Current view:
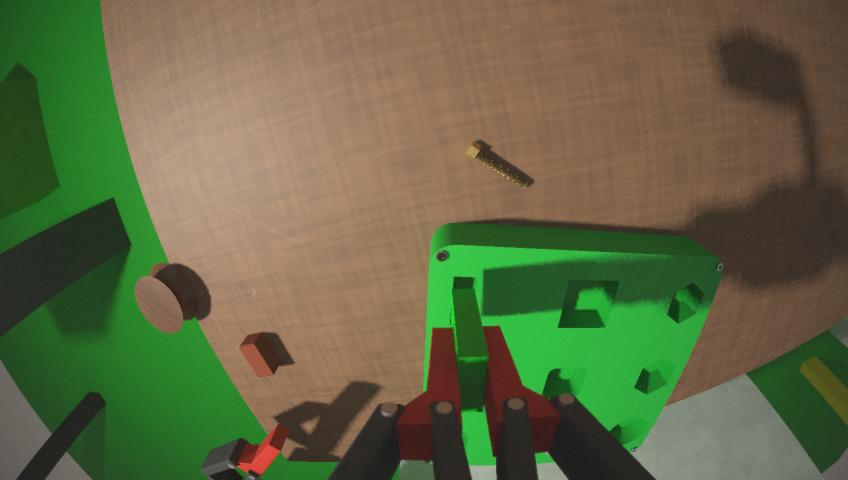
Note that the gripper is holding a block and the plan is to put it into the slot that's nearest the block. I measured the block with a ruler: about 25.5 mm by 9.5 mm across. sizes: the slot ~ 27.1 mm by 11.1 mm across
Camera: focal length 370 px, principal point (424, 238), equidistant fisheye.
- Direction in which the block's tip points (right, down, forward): [0.02, -0.35, 0.94]
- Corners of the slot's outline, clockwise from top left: (453, 276), (477, 277), (472, 325), (449, 324)
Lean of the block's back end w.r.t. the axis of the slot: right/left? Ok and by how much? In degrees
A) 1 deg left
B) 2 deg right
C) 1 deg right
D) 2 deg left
B
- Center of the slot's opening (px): (463, 302)
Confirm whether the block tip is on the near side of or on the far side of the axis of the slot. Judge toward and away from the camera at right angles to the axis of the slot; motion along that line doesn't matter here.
Near side
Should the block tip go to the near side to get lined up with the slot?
No
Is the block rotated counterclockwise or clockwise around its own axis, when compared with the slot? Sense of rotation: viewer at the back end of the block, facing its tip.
Counterclockwise
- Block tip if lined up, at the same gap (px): (464, 320)
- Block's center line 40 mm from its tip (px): (470, 374)
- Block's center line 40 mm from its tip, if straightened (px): (466, 377)
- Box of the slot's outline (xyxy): [449, 276, 477, 325]
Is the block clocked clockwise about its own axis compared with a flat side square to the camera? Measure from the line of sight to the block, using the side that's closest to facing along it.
Yes
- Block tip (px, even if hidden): (462, 314)
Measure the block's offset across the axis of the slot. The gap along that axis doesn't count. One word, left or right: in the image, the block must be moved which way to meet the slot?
right
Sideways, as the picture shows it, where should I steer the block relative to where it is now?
Further right
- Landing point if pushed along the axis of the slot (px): (460, 295)
